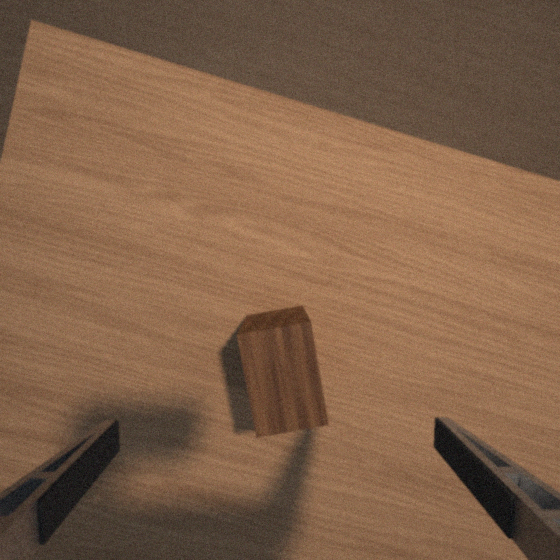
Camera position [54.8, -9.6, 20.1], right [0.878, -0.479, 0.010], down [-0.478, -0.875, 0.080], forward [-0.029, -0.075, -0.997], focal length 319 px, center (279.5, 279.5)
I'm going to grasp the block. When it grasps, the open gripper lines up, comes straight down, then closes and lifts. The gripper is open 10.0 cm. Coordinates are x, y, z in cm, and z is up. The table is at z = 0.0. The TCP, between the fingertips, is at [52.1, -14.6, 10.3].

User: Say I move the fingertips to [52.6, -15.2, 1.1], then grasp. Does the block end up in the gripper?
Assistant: Yes
